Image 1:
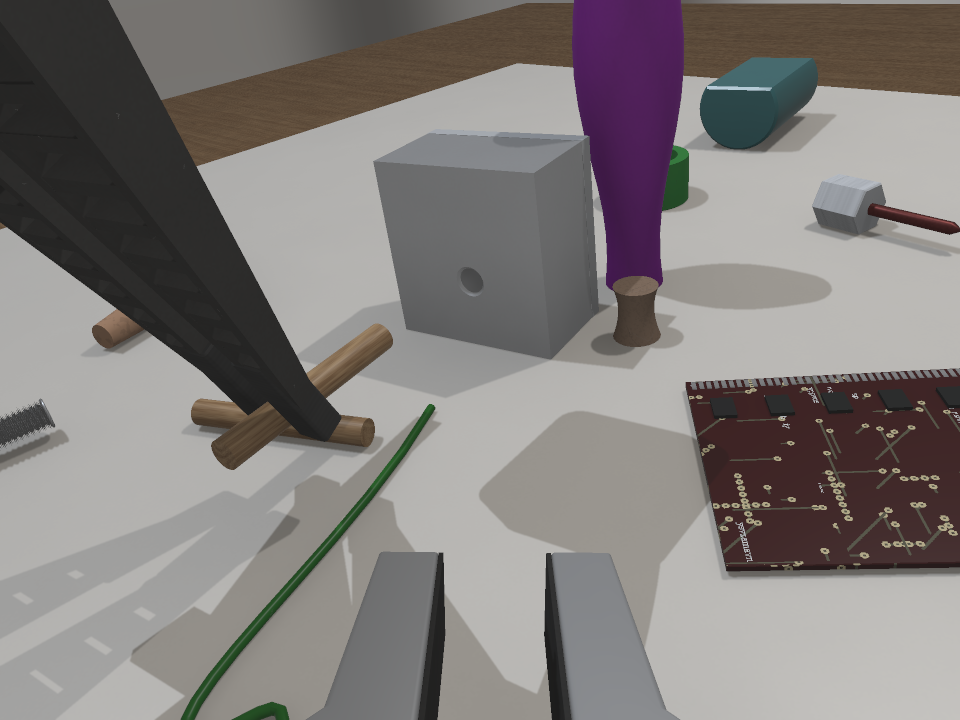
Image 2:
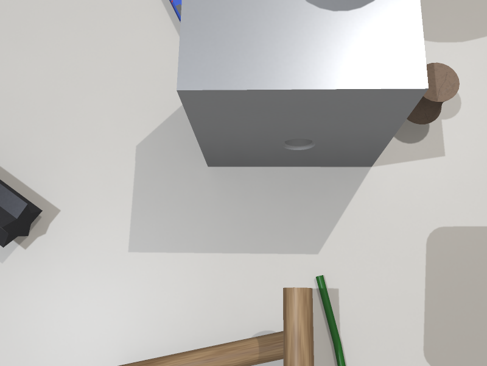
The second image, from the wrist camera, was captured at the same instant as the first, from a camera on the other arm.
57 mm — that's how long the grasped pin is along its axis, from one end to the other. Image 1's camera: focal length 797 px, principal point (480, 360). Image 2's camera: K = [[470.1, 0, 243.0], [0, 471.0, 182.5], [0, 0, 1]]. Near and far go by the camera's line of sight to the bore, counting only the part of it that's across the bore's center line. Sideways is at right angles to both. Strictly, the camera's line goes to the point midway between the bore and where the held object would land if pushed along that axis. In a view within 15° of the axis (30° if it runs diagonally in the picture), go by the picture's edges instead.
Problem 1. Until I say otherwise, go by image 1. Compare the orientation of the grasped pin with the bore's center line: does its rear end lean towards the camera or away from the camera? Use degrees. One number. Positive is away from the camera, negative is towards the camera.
0
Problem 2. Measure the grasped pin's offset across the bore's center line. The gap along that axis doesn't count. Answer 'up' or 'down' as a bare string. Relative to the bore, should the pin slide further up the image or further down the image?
down
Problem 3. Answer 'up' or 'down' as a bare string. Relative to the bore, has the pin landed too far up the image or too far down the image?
up
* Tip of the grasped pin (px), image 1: (381, 336)
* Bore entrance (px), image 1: (470, 281)
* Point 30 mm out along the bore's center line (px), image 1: (412, 326)
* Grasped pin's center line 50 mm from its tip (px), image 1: (246, 438)
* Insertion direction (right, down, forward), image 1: [0.54, -0.49, 0.69]
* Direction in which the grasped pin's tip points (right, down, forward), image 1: [0.54, -0.49, 0.69]
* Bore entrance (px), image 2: (298, 144)
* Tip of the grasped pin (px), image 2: (297, 288)
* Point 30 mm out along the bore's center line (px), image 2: (300, 244)
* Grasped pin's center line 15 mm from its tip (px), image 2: (298, 346)
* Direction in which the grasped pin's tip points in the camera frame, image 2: [0.02, -0.97, 0.26]
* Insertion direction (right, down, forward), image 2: [0.02, -0.97, 0.26]
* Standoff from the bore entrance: 0.042 m
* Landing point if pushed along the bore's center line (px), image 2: (295, 141)
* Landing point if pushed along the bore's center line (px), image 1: (466, 272)
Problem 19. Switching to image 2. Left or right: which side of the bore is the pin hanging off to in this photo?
left
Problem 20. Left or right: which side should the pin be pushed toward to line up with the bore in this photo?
right
